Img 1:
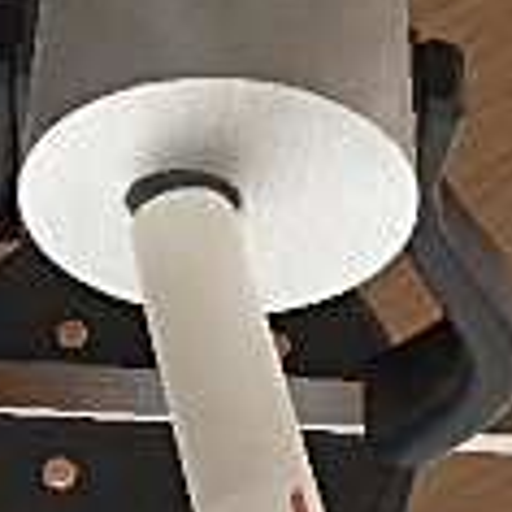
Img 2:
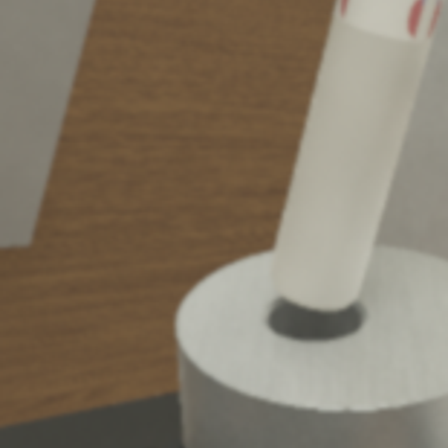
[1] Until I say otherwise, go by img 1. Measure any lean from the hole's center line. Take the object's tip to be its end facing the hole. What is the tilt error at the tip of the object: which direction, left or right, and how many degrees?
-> Left, 14°
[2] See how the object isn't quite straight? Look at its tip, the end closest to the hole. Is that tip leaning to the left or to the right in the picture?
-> Left
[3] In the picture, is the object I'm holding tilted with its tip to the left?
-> Yes
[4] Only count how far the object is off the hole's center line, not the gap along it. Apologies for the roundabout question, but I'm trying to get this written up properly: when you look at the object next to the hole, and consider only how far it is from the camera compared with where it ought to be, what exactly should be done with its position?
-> Move it farther from the camera
